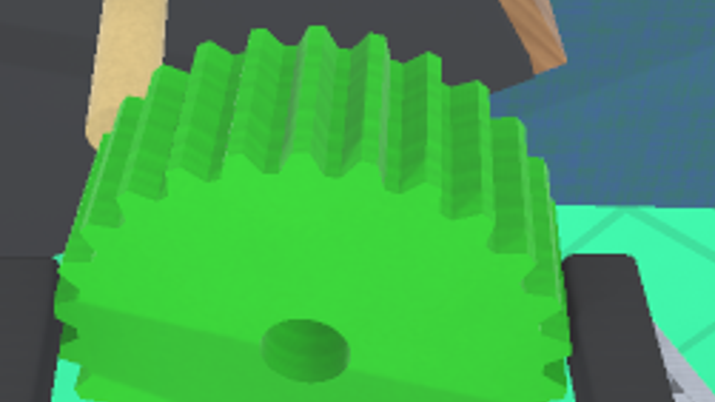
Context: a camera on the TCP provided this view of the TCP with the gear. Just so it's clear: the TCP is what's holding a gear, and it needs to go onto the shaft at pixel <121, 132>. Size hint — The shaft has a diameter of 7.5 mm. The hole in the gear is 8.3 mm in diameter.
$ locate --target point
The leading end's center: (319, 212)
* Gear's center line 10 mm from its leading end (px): (311, 289)
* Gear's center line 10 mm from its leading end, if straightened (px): (324, 294)
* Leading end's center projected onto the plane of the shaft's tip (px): (316, 162)

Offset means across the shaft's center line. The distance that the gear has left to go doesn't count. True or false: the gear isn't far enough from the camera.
False

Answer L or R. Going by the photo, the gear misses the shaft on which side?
R

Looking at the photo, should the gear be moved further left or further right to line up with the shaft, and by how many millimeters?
Further left, 20.8 mm

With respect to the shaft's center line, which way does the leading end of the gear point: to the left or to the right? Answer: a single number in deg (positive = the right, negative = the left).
7

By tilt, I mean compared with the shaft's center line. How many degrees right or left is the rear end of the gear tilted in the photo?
7° left.

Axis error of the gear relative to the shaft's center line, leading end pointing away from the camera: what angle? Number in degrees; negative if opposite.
4

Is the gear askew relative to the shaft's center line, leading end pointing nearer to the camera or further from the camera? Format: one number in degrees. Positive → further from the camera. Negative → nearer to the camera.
4
